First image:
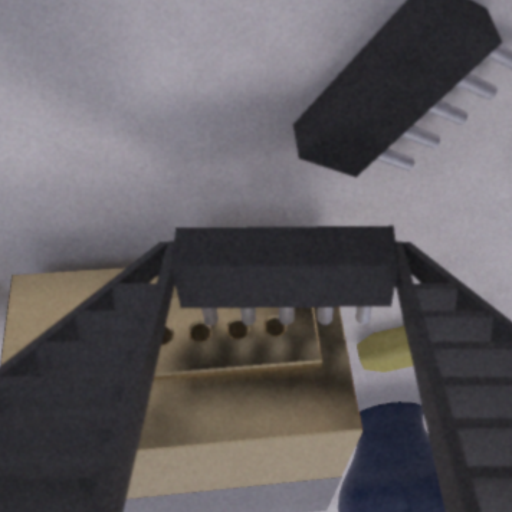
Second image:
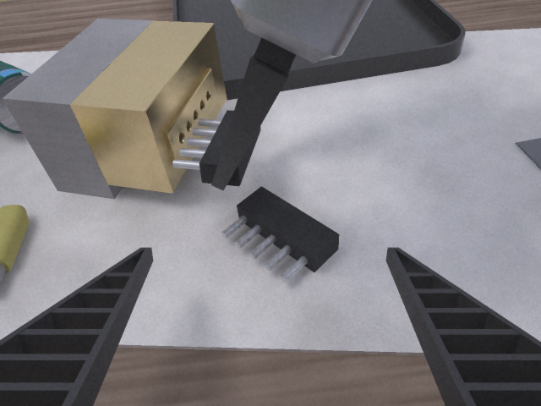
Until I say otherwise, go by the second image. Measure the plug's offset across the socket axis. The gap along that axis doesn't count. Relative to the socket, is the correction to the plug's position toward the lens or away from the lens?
Away from the lens

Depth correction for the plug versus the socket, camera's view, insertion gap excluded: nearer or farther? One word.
farther

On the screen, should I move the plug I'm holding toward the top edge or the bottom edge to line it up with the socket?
top

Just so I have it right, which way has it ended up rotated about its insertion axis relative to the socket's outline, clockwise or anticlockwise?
Clockwise

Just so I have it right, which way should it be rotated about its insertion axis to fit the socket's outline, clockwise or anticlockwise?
Anticlockwise

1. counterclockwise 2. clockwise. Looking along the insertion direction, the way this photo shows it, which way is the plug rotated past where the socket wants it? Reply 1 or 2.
2

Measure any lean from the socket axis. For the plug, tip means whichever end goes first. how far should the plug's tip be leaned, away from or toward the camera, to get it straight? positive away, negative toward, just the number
+6°
